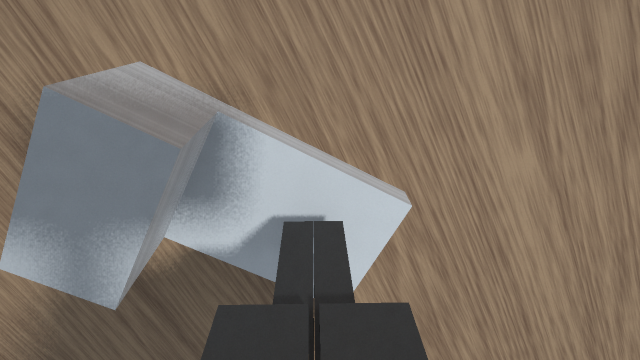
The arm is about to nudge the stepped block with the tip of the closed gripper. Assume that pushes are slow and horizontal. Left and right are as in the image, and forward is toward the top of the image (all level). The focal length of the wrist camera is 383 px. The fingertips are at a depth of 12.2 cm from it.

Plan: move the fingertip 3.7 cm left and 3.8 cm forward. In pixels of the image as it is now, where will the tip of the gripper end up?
(179, 136)

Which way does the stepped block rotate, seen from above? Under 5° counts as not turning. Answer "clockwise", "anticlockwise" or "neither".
anticlockwise
